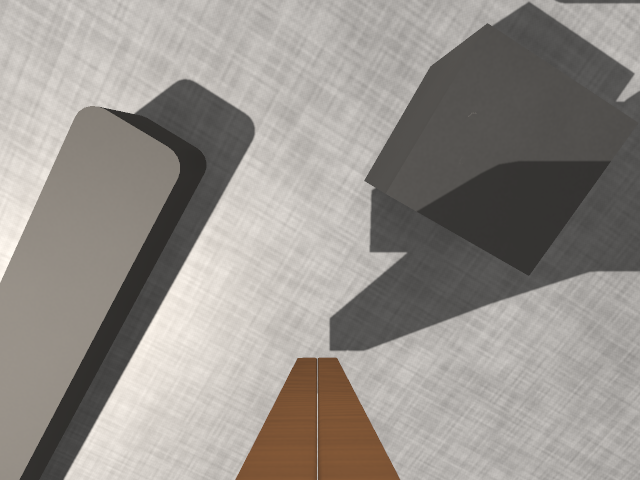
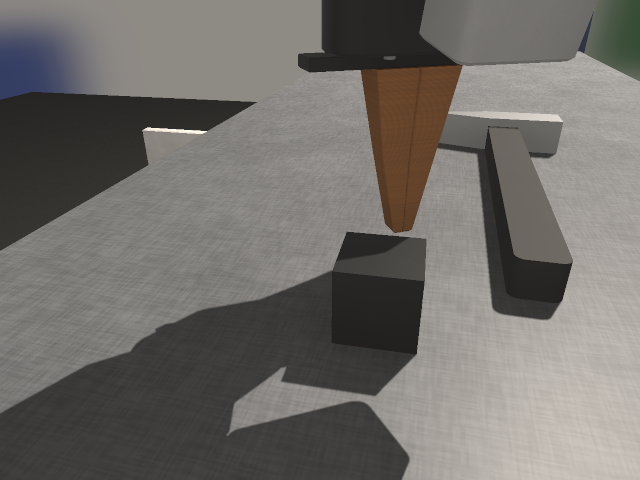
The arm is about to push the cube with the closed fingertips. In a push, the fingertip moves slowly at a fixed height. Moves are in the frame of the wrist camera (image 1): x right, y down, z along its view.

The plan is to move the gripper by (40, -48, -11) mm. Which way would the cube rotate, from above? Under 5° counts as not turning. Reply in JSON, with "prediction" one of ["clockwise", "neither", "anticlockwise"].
{"prediction": "anticlockwise"}

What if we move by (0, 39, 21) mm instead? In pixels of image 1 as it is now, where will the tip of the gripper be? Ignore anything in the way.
(317, 468)
